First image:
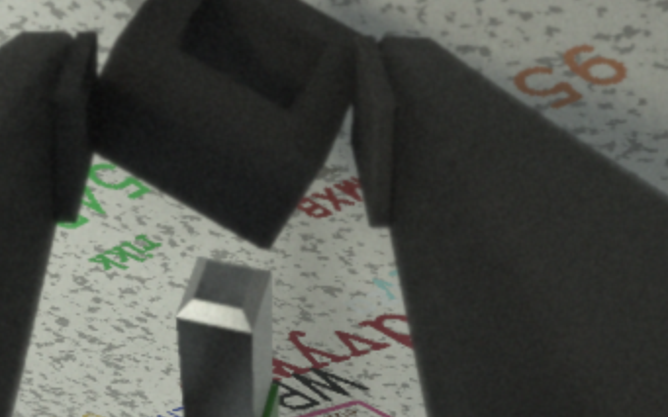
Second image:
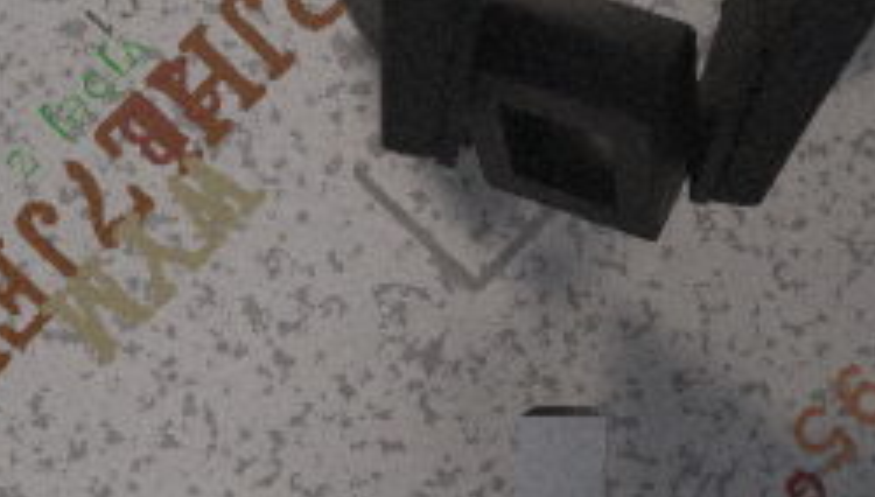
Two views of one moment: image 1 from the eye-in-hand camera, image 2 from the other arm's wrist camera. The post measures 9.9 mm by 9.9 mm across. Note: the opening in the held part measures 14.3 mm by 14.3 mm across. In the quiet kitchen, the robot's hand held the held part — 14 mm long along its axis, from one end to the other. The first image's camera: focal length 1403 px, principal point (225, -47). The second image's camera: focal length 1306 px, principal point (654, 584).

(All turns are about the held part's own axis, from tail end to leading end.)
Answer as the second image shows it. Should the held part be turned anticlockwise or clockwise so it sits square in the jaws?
Clockwise
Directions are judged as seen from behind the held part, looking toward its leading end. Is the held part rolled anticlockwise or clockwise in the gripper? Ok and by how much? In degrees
19° clockwise
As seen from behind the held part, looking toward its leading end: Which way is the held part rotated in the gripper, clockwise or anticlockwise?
Clockwise
